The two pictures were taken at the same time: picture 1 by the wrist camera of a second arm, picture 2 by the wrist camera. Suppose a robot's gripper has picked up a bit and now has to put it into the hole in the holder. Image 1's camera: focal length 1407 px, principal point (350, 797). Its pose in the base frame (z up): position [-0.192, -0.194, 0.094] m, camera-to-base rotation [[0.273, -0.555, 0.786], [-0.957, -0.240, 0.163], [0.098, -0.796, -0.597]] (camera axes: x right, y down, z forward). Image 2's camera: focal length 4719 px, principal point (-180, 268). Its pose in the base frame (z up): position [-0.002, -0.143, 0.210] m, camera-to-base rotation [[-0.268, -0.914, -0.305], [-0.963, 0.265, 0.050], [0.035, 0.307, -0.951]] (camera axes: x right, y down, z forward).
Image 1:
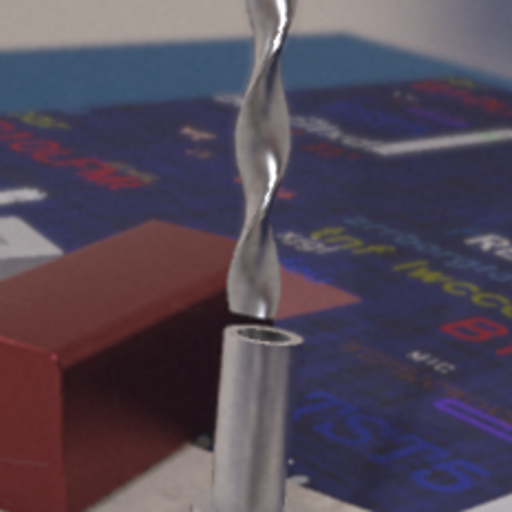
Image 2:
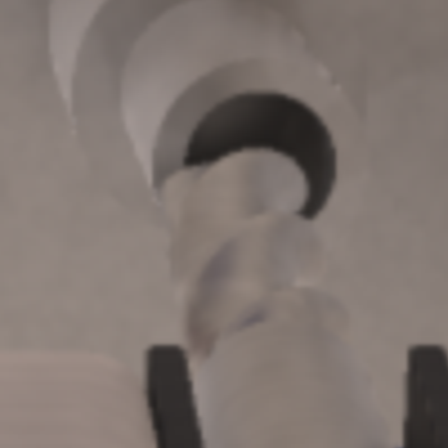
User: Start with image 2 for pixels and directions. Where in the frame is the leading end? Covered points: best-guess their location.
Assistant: (232, 194)
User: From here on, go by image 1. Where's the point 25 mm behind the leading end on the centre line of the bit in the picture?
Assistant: (269, 31)
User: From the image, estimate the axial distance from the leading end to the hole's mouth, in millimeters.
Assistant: 2.0 mm
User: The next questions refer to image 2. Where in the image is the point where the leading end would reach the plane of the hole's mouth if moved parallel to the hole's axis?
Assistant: (228, 185)
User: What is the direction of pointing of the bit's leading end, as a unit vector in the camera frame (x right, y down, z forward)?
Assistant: [0.05, -0.18, 0.98]
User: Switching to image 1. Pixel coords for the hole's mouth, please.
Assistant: (263, 335)
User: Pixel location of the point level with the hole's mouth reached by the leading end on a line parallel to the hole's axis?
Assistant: (250, 333)
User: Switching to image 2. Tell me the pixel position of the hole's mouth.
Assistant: (260, 166)
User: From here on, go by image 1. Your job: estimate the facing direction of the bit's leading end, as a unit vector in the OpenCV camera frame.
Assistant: [-0.10, 0.88, 0.46]
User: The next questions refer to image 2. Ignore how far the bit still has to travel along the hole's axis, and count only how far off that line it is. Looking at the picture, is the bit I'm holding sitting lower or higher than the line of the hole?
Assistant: lower
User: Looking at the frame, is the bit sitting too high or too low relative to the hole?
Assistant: Too low
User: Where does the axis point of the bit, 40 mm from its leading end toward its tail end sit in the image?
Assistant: (287, 427)
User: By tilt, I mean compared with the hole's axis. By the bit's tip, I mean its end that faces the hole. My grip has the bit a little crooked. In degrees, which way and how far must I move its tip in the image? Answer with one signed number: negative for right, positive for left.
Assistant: 2.7°
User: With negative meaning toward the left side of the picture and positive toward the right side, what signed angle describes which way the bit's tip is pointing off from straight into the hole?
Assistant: +2.7°
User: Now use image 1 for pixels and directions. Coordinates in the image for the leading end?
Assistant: (252, 313)
